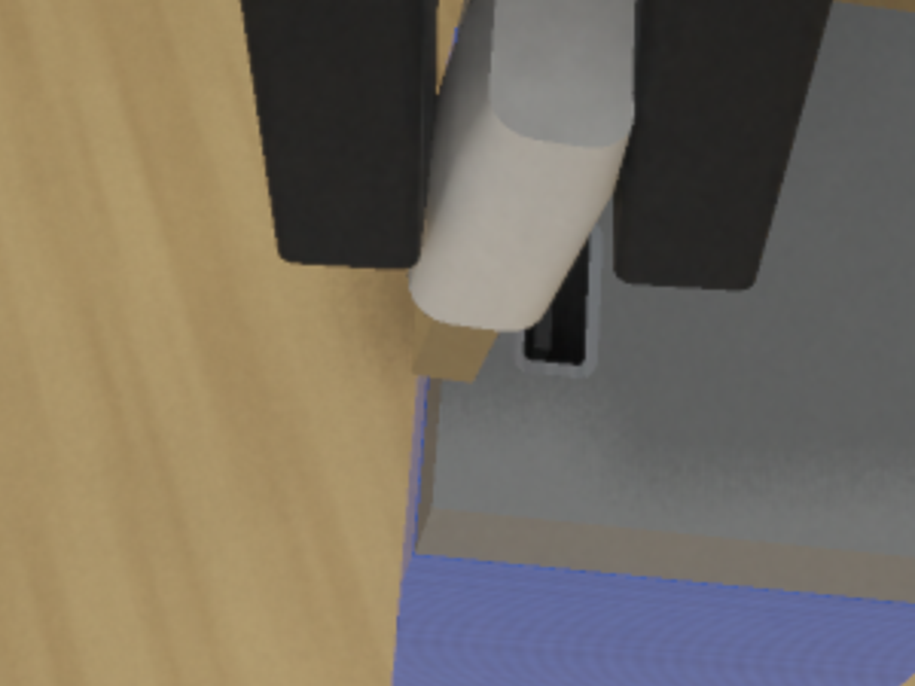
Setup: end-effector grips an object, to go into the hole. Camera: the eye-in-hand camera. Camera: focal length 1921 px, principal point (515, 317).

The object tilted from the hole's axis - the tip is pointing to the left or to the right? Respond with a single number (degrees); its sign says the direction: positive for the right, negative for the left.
-3

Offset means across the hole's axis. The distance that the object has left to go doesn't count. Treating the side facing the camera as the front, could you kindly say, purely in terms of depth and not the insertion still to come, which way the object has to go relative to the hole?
Toward the back

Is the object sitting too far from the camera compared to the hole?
No

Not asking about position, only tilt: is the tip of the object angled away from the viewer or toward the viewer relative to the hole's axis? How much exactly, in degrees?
2° toward

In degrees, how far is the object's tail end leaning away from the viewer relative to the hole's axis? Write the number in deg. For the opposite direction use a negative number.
2

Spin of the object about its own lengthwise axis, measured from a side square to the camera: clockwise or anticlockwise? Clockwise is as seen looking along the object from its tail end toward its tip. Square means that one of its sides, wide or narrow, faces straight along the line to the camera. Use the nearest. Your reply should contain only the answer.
Anticlockwise
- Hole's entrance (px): (557, 293)
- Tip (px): (448, 301)
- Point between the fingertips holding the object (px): (521, 191)
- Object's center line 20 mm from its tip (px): (508, 167)
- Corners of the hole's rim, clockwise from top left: (530, 222), (590, 229), (584, 366), (522, 359)
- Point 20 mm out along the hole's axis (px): (603, 186)
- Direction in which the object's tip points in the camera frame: [-0.21, 0.40, 0.89]
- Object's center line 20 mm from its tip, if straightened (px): (488, 169)
